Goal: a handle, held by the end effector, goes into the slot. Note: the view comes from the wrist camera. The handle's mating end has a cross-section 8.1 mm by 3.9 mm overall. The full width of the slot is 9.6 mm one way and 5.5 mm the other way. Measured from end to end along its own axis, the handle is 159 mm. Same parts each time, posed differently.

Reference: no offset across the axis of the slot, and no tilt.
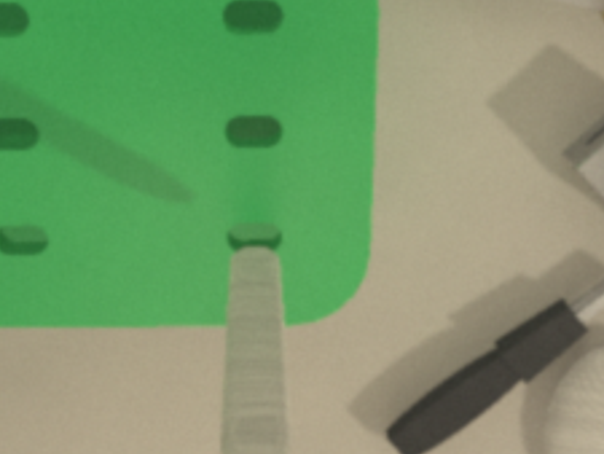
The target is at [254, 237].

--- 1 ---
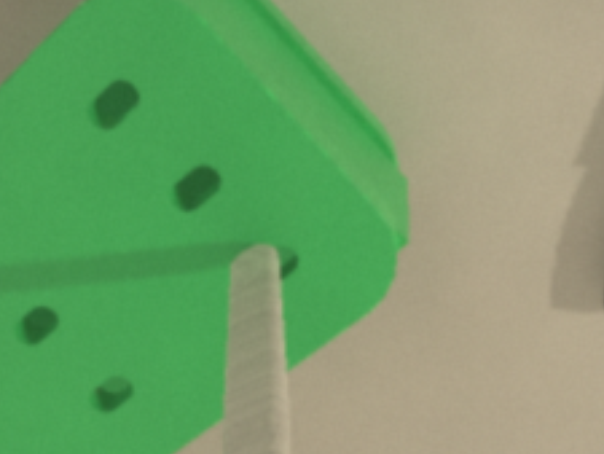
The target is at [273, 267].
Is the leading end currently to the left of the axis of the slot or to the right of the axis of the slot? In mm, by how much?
4 mm left

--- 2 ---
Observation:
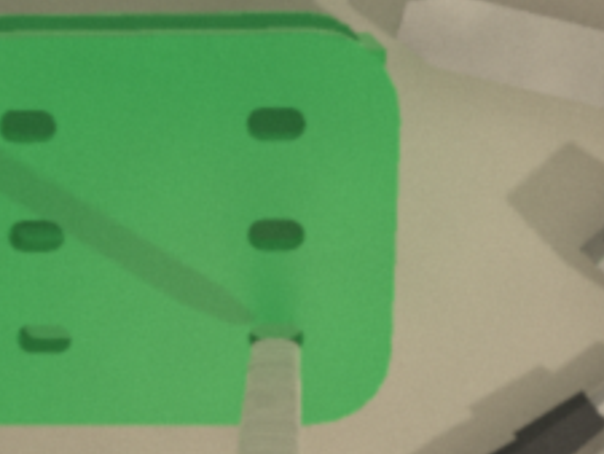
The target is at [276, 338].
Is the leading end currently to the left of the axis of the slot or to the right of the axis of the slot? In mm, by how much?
0 mm

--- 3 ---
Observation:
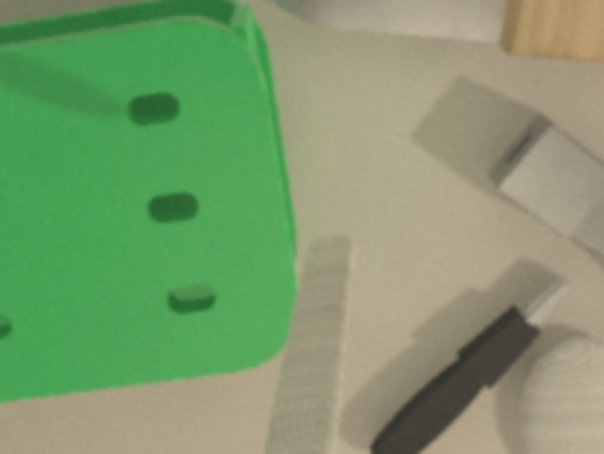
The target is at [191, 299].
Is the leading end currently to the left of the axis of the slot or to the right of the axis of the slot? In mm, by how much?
24 mm right

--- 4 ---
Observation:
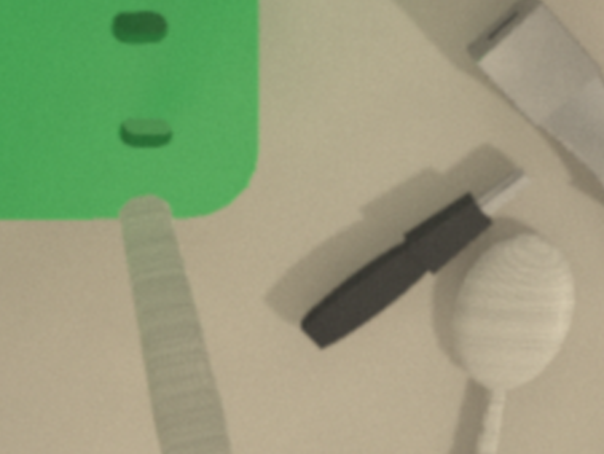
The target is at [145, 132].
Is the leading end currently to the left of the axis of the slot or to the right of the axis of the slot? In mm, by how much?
2 mm right

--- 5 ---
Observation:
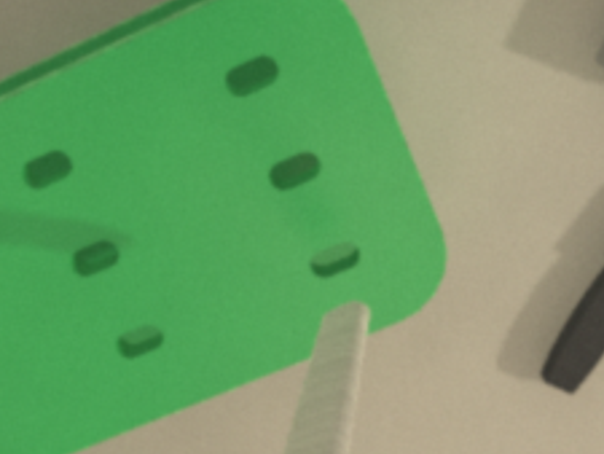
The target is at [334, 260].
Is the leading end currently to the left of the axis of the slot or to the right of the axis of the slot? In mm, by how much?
0 mm
